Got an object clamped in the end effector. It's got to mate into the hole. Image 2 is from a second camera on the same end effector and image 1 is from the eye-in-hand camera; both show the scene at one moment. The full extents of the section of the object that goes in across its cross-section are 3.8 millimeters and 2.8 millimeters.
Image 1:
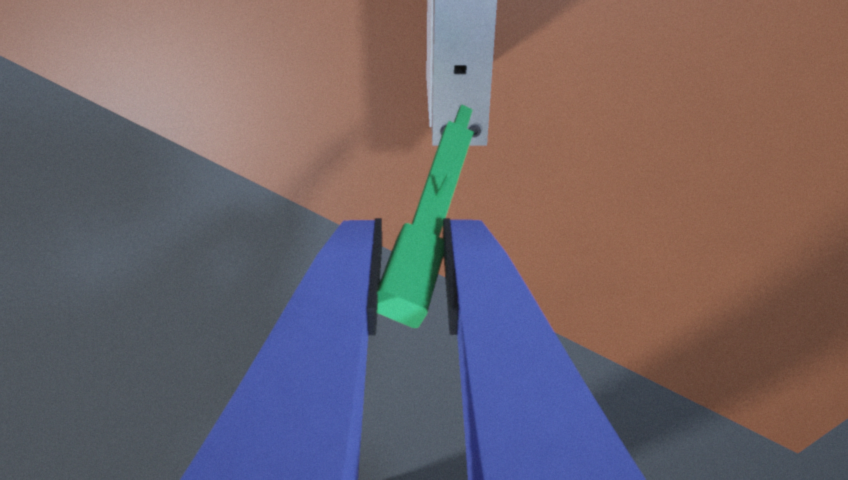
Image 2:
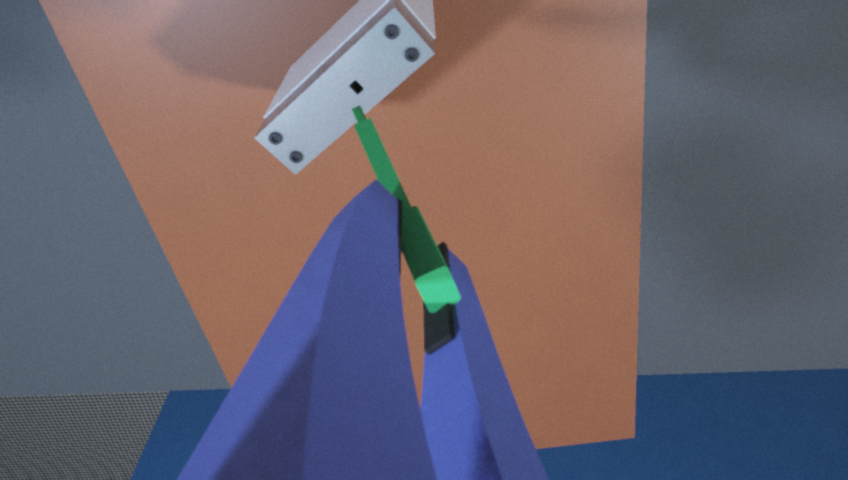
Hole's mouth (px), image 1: (460, 69)
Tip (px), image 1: (465, 110)
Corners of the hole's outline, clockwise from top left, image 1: (453, 64), (466, 64), (466, 74), (453, 74)
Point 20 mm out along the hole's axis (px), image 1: (464, 90)
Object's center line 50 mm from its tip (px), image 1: (428, 220)
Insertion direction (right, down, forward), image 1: [-0.02, -0.54, 0.84]
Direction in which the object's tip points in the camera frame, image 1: [0.21, -0.65, 0.73]
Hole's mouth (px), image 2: (356, 87)
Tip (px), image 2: (358, 112)
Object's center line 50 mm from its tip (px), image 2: (402, 209)
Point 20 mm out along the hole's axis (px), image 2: (350, 111)
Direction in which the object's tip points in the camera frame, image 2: [-0.28, -0.59, 0.76]
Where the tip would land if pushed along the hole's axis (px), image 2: (364, 80)
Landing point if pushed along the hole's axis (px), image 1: (459, 80)
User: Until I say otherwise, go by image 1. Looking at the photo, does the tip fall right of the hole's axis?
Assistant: No
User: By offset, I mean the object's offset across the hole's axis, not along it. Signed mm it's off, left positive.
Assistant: 1.0 mm
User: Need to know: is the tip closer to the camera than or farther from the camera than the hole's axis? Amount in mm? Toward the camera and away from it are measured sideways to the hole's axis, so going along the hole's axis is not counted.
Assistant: Farther, 3.4 mm
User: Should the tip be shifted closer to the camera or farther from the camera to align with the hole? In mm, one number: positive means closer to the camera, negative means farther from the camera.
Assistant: 3.4
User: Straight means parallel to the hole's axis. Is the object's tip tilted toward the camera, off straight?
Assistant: Yes.
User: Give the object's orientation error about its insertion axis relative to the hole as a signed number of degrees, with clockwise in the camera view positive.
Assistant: 22°
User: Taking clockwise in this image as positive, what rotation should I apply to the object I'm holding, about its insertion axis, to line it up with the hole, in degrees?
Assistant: -22°
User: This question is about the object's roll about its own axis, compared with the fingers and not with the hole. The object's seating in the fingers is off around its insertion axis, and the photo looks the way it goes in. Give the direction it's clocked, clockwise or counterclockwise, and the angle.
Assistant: clockwise, 21°
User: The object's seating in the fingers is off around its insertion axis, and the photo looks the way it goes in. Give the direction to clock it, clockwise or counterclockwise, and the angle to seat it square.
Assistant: counterclockwise, 21°
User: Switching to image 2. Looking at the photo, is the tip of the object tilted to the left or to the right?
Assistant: To the left.
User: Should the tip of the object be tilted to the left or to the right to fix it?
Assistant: The tip should be tilted to the right.
